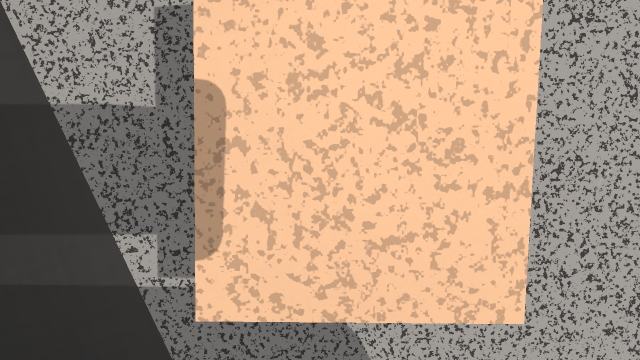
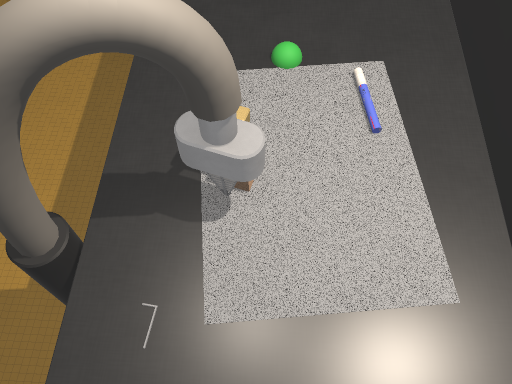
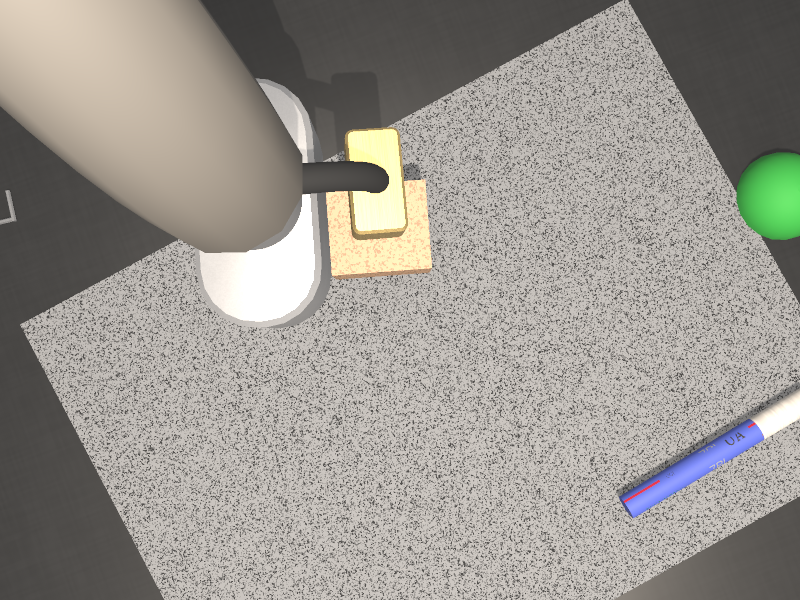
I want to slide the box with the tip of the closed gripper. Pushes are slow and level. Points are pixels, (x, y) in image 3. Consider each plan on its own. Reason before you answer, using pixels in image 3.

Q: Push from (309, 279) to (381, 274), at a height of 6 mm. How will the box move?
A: Center of mass: (379, 231)
Looking along the push, its line passes 27 mm right of the center of mass.
Pushing on the right turns it counterclockwise.
Answer: It slides, and turns counterclockwise by about 30° (seen from above).

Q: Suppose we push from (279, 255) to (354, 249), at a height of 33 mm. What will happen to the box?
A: Center of mass: (379, 231)
Looking along the push, its line passes 12 mm right of the center of mass.
Pushing on the right turns it counterclockwise.
Answer: It slides, and turns counterclockwise by about 10° (seen from above).

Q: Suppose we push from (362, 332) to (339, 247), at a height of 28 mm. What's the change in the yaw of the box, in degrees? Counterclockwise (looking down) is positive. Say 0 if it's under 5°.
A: Center of mass: (379, 231)
Looking along the push, its line passes 28 mm left of the center of mass.
Pushing on the left turns it clockwise.
Answer: -27

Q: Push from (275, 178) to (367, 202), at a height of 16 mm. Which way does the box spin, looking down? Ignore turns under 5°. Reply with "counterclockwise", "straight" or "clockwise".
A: Center of mass: (379, 231)
Looking along the push, its line passes 17 mm left of the center of mass.
Pushing on the left turns it clockwise.
Answer: clockwise

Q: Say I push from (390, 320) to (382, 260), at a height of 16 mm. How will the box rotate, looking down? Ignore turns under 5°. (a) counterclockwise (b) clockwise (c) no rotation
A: Center of mass: (379, 231)
Looking along the push, its line passes 1 mm left of the center of mass.
That leaves almost no lever to turn it.
Answer: c

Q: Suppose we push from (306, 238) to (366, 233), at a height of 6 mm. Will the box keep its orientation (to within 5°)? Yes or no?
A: Center of mass: (379, 231)
Looking along the push, its line passes 1 mm left of the center of mass.
That leaves almost no lever to turn it.
Answer: Yes

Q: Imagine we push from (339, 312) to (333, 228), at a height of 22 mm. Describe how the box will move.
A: Center of mass: (379, 231)
Looking along the push, its line passes 29 mm left of the center of mass.
Pushing on the left turns it clockwise.
Answer: It slides, and turns clockwise by about 40° (seen from above).

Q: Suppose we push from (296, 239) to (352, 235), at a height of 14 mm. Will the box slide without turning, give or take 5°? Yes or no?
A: Center of mass: (379, 231)
Looking along the push, its line passes 1 mm right of the center of mass.
That leaves almost no lever to turn it.
Answer: Yes
